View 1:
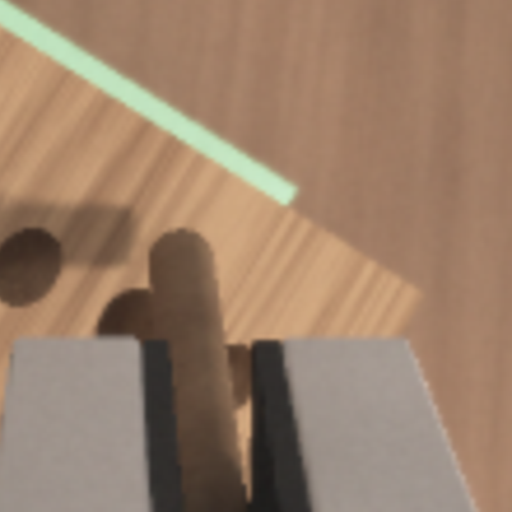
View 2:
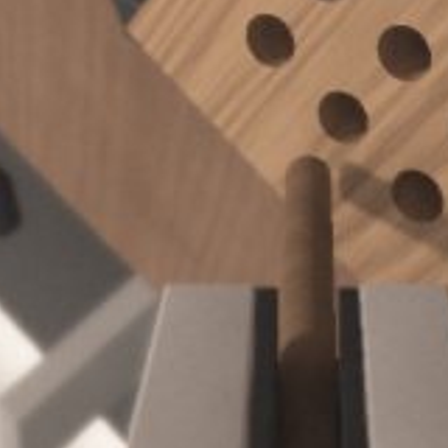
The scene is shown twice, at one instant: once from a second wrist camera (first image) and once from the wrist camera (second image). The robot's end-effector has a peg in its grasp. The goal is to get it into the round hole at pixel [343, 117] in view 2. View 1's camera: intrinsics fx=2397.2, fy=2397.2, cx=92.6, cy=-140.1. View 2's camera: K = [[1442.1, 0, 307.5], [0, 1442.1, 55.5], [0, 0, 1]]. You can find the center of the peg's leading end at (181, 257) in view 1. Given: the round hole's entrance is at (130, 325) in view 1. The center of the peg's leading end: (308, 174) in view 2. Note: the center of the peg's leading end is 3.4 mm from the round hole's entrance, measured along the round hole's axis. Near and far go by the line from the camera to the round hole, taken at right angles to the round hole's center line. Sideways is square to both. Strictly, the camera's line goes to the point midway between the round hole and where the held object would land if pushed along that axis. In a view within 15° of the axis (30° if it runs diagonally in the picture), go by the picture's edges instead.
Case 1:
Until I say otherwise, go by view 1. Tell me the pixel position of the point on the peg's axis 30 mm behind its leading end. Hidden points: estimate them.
(199, 430)
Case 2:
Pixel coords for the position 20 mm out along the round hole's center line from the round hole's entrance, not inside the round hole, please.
(260, 423)
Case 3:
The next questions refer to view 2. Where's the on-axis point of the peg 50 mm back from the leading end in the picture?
(308, 436)
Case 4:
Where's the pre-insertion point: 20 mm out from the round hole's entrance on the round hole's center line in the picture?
(256, 186)
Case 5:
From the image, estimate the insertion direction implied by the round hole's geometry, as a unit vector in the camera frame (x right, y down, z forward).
[0.50, -0.35, 0.79]
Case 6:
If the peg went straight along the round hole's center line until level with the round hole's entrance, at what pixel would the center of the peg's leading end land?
(321, 163)
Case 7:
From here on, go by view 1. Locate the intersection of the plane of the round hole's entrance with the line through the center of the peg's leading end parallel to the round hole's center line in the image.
(160, 243)
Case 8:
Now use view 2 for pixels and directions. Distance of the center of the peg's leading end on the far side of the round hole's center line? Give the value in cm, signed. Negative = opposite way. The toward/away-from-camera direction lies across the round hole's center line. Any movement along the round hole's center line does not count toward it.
0.7
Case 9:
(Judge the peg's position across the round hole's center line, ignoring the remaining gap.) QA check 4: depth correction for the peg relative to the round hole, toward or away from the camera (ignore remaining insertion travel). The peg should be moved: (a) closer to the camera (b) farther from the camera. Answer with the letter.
a
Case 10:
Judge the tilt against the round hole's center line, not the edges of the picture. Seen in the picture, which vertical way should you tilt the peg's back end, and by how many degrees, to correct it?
Up, 22°
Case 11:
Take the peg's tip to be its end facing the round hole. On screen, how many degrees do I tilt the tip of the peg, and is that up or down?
22°, down
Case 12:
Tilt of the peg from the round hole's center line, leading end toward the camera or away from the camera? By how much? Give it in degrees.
Away, 22°
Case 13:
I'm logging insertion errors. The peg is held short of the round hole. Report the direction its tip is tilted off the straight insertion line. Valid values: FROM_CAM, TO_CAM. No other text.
FROM_CAM
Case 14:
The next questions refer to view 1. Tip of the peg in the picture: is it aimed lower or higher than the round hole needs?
higher
